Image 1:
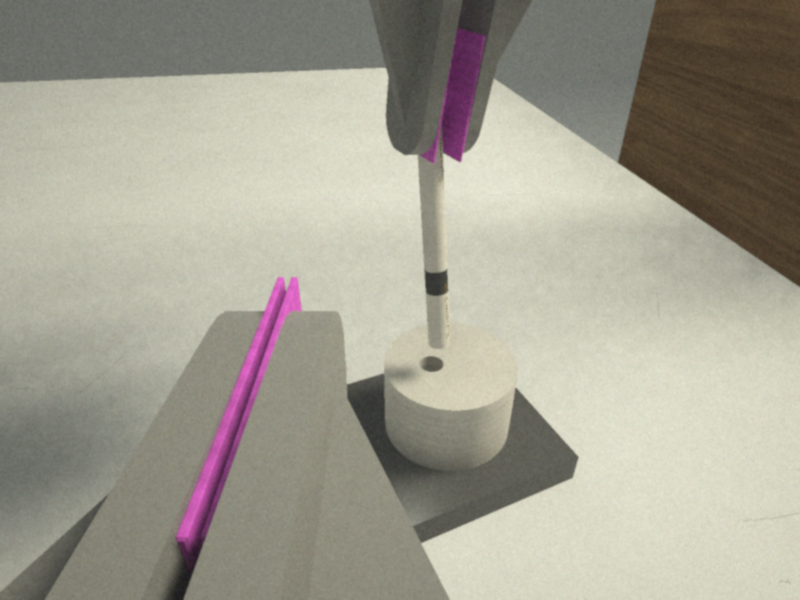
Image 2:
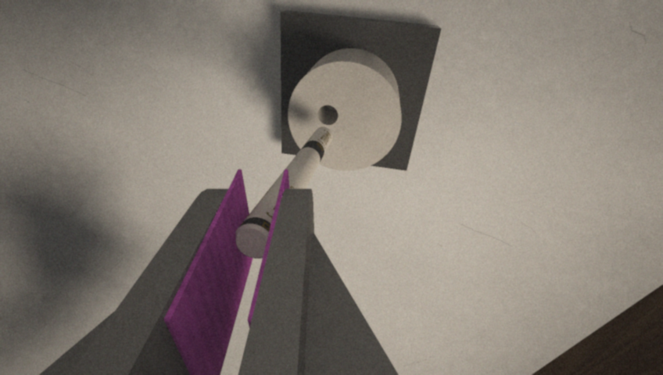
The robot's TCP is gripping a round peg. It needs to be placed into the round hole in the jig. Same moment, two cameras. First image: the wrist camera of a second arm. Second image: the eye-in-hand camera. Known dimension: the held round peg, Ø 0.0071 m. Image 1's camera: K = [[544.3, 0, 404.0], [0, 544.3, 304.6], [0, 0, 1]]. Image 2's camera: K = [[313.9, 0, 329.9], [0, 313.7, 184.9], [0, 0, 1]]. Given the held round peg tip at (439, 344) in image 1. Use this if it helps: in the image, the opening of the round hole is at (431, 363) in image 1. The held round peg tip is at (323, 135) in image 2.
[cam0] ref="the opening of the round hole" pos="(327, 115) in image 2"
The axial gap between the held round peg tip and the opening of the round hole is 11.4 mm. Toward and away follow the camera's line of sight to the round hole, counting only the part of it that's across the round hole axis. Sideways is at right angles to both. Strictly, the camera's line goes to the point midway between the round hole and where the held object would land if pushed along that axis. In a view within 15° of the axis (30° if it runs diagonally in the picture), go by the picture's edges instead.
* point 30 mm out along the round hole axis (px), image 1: (434, 291)
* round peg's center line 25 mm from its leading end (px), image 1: (436, 275)
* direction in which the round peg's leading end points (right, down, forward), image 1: [0.07, 0.89, 0.46]
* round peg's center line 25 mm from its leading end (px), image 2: (310, 156)
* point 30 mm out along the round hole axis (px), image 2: (313, 146)
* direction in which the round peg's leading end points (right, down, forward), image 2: [0.15, -0.40, 0.91]
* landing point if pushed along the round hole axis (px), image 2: (328, 124)
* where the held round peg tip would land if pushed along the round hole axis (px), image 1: (438, 370)

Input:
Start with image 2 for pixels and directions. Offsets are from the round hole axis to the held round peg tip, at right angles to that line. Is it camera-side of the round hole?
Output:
No.

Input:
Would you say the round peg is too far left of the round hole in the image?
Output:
No

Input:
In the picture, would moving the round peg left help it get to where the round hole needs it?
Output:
Yes

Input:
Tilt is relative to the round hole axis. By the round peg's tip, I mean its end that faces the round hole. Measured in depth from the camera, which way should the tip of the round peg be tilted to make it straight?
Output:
Toward the camera

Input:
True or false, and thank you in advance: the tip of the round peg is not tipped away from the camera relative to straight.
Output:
False

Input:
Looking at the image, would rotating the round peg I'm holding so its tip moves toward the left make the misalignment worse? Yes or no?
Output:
No

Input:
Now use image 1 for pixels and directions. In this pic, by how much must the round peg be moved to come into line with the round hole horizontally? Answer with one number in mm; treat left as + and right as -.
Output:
+2 mm

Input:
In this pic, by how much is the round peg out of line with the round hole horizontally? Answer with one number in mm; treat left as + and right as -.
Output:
-2 mm
